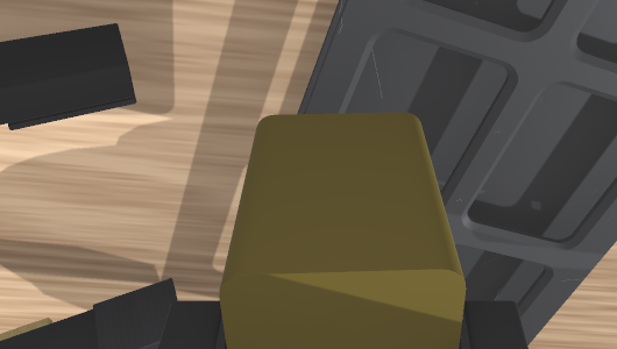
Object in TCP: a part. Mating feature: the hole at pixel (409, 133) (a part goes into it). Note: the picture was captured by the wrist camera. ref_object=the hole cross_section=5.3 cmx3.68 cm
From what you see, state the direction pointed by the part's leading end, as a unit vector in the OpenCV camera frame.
[-0.04, -0.44, 0.90]

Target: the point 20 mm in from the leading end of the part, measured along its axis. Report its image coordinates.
(342, 273)

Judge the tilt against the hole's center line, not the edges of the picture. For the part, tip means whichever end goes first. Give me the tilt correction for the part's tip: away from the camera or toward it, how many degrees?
Toward the camera, 5°

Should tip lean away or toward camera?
toward

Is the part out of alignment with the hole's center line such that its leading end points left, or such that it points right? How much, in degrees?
1 deg left

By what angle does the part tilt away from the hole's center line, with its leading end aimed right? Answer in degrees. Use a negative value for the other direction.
-1

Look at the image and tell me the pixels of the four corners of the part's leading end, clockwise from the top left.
(254, 115), (422, 111), (411, 286), (271, 291)

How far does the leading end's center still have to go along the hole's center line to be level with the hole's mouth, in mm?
24.2 mm

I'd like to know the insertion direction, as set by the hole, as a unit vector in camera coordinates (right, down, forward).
[-0.02, -0.51, 0.86]

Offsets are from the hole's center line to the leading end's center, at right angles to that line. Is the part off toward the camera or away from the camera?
away from the camera

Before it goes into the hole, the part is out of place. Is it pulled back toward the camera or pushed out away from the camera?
Pushed out

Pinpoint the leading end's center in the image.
(340, 208)

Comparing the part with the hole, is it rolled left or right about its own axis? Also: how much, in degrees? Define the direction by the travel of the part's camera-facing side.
19 deg left

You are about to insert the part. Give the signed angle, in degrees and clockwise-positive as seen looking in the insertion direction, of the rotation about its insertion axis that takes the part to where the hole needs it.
+19°
